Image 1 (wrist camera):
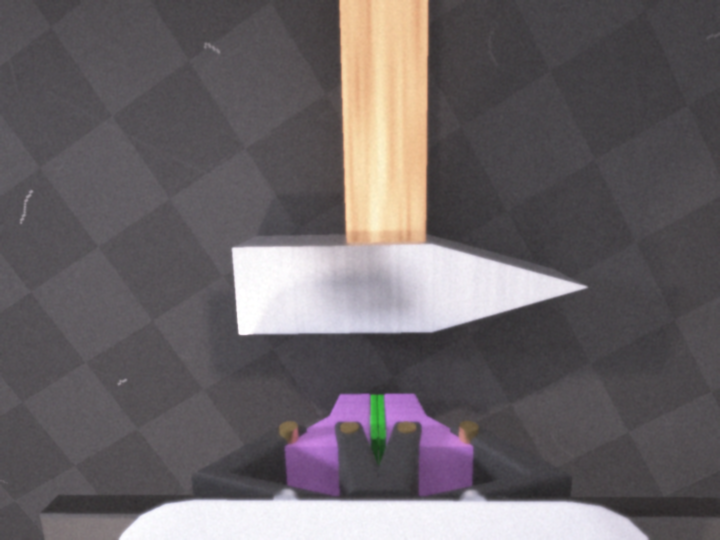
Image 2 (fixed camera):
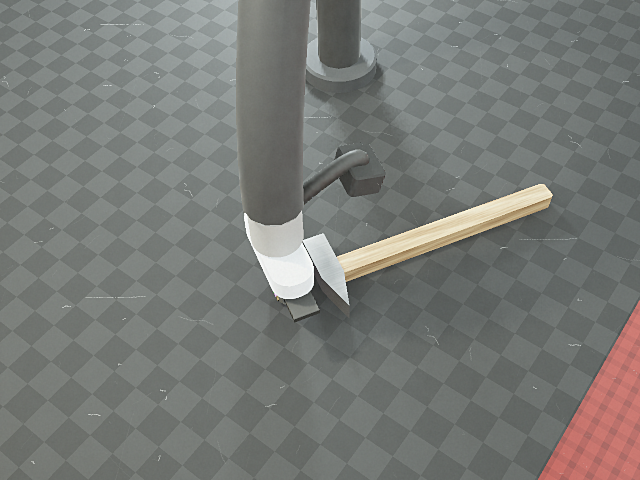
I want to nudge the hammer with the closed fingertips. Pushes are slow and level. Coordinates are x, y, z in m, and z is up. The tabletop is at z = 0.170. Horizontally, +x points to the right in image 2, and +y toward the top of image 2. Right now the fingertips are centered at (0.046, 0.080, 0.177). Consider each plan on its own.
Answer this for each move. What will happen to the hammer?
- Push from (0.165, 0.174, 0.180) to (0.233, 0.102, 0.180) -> It slides, and turns clockwise by about 30° (seen from above).
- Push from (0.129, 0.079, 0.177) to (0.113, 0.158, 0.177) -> It slides, and turns counterclockwise by about 50° (seen from above).
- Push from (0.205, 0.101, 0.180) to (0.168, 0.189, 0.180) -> It slides, and turns counterclockwise by about 40° (seen from above).
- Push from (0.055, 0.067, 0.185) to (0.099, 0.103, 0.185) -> It slides along with almost no turn.
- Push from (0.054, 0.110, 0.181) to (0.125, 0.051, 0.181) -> It slides, and turns counterclockwise by about 10° (seen from above).
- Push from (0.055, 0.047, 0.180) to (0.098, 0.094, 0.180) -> It slides along with almost no turn.
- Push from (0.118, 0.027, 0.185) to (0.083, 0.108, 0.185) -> It slides, and turns clockwise by about 30° (seen from above).
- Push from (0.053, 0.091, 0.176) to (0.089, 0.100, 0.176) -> It slides along with almost no turn.
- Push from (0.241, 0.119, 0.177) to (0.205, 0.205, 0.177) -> It slides, and turns counterclockwise by about 30° (seen from above).
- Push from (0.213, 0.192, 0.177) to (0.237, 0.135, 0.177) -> It slides, and turns clockwise by about 20° (seen from above).
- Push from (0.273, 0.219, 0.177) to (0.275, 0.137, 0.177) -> It slides, and turns clockwise by about 20° (seen from above).
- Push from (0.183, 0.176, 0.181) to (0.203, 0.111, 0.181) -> It slides, and turns clockwise by about 30° (seen from above).
